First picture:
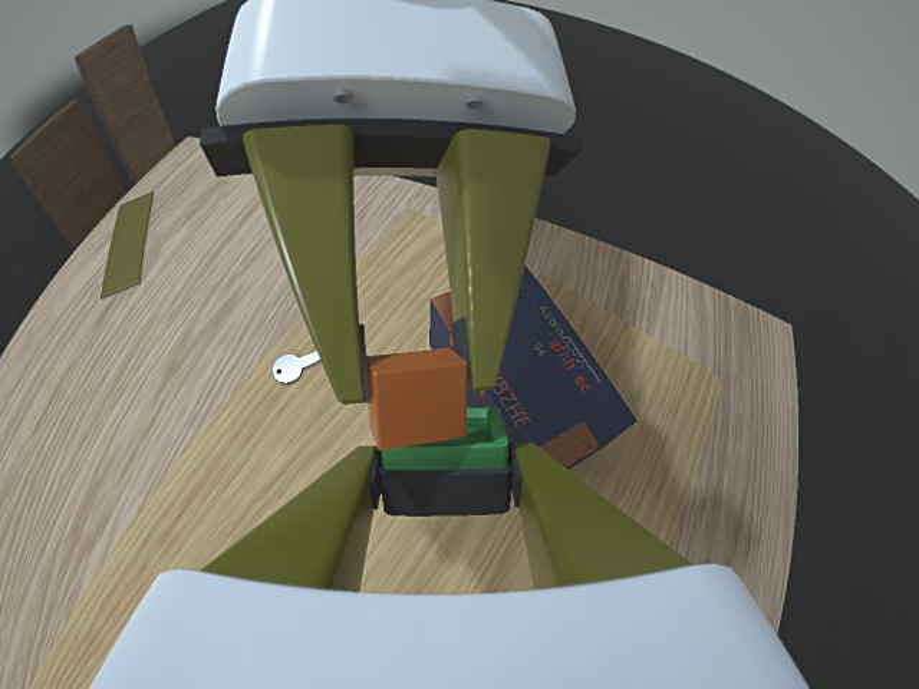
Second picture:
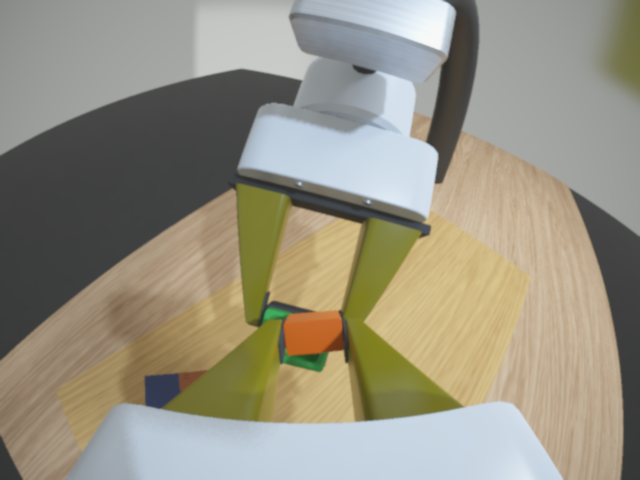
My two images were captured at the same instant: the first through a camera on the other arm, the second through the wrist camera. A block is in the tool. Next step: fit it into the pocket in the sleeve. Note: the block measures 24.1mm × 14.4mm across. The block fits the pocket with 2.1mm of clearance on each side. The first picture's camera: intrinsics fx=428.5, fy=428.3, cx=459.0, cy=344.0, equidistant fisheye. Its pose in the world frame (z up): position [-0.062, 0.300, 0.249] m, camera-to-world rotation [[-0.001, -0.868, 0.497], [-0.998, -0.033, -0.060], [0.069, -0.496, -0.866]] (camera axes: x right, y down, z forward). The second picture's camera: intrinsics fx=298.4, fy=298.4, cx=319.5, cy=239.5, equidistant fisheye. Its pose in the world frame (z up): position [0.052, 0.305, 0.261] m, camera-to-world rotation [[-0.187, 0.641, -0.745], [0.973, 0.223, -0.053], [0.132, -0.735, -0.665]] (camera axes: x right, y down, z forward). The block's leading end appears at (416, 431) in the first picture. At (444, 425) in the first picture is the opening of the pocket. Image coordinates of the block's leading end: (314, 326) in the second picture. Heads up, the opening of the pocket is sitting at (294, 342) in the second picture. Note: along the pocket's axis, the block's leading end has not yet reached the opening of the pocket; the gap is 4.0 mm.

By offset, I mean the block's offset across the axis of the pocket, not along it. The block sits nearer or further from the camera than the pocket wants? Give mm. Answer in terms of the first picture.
Nearer, 10.9 mm.
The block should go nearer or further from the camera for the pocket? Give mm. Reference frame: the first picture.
Further, 10.9 mm.
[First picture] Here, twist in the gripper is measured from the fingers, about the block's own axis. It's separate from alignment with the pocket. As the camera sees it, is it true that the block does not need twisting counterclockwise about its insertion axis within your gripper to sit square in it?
Yes
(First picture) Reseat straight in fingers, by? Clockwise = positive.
+4°
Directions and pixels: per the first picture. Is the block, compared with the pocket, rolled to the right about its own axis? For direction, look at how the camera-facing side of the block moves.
Yes
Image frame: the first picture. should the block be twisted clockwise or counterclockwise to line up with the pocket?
clockwise
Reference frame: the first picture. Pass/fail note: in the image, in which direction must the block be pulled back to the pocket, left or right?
Right
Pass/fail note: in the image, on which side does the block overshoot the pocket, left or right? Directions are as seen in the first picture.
Left
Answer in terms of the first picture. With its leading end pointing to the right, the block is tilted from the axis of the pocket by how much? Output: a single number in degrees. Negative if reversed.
-1
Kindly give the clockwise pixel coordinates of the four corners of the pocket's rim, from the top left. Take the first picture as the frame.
(401, 413), (488, 411), (494, 439), (394, 440)
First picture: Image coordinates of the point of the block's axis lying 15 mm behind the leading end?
(415, 381)
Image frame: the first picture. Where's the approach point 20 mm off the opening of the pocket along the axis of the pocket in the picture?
(443, 362)
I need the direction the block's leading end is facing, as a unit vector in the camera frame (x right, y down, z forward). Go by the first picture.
[-0.01, 0.96, 0.28]
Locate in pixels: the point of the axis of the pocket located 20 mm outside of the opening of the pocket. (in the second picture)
(291, 354)
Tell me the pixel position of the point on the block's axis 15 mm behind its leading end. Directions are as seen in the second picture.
(313, 333)
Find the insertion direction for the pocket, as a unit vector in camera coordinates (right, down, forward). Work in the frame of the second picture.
[-0.03, 0.07, 1.00]
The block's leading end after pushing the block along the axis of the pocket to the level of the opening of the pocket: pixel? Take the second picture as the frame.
(314, 324)
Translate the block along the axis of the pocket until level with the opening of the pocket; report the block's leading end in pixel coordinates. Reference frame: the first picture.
(417, 444)
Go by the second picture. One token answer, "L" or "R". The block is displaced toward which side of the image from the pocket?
R
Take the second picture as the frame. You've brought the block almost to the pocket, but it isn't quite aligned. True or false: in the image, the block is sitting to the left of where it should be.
False
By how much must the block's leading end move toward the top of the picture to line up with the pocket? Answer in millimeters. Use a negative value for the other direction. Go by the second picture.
-9.1
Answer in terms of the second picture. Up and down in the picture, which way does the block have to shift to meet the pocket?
Down
